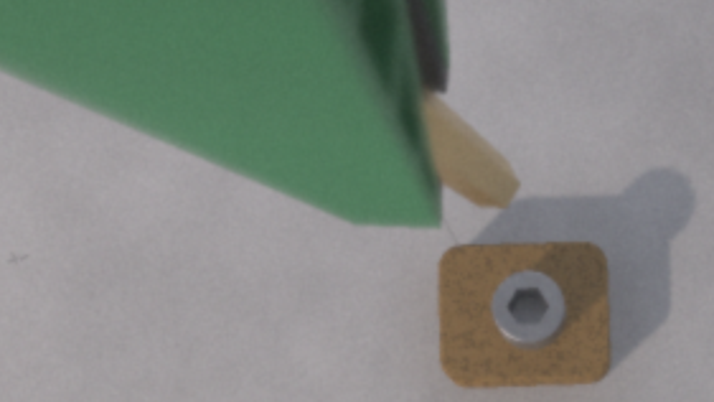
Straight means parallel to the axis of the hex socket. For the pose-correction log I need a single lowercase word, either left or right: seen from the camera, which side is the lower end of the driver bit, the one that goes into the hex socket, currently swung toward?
right
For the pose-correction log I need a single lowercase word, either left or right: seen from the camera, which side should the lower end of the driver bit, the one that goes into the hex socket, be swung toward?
left
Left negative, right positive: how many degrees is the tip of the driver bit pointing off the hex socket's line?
5°
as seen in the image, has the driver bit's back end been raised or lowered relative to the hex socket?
it's been lowered.
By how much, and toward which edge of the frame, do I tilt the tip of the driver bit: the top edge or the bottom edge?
8° toward the bottom edge
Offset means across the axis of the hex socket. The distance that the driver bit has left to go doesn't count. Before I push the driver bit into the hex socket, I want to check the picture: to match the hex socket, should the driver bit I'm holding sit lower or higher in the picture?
lower
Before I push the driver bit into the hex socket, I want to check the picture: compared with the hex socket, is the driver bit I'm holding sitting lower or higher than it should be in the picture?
higher
